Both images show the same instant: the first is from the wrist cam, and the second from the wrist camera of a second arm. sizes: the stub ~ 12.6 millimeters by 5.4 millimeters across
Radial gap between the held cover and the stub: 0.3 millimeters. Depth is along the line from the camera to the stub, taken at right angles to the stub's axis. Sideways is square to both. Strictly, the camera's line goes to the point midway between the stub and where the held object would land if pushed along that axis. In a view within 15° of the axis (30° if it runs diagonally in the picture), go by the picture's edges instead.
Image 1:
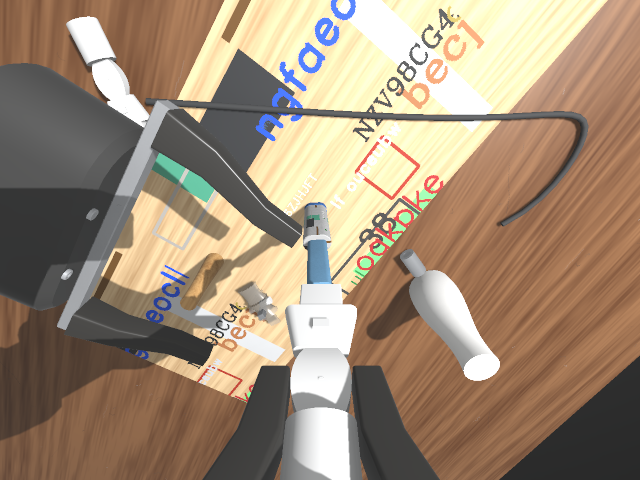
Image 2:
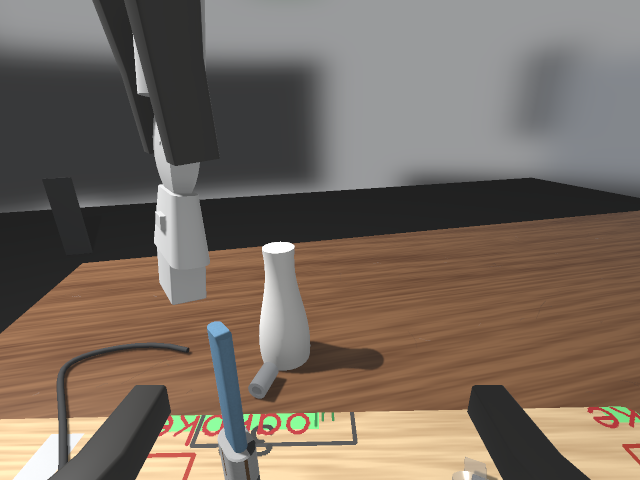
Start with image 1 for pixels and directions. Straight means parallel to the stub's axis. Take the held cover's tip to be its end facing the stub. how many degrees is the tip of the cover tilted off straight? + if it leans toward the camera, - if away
+7°
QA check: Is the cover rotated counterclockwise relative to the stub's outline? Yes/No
No
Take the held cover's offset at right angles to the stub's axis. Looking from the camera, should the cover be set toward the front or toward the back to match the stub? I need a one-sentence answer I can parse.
It should be set toward the back.
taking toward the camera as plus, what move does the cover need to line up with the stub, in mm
-9.0 mm
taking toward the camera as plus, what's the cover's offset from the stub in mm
+9.0 mm
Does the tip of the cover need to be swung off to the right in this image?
No.
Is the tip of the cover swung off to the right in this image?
Yes.
